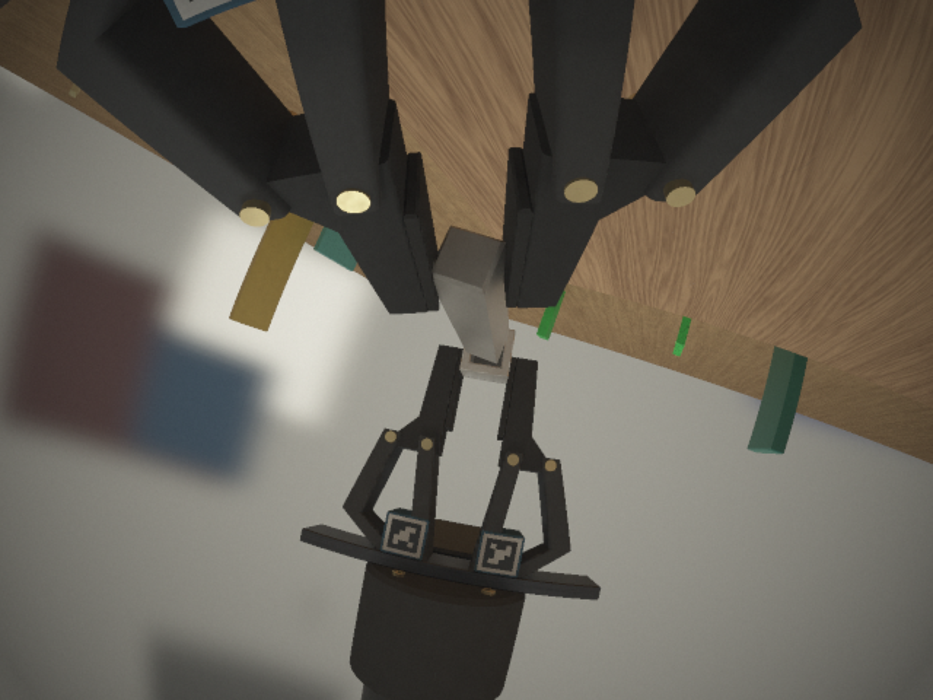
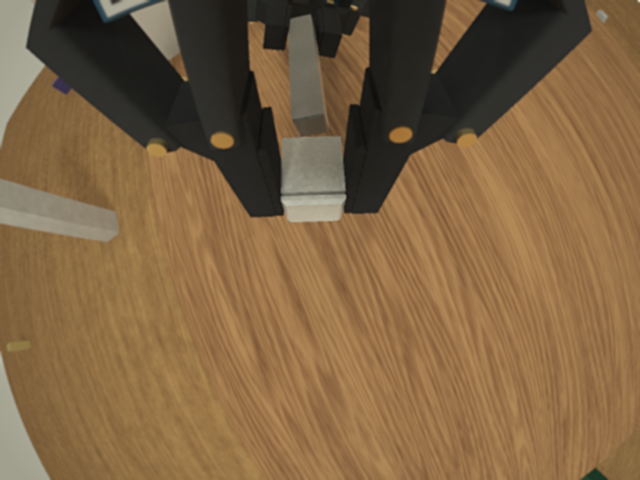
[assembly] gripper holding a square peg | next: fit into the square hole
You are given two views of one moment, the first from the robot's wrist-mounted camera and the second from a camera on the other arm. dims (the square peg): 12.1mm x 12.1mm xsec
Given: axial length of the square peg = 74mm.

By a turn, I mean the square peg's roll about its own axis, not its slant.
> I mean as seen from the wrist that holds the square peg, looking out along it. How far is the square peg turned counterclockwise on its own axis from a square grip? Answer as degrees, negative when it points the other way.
-24
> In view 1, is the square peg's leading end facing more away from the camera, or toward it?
away
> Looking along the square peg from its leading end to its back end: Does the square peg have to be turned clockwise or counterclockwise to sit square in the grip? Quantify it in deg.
24 deg clockwise
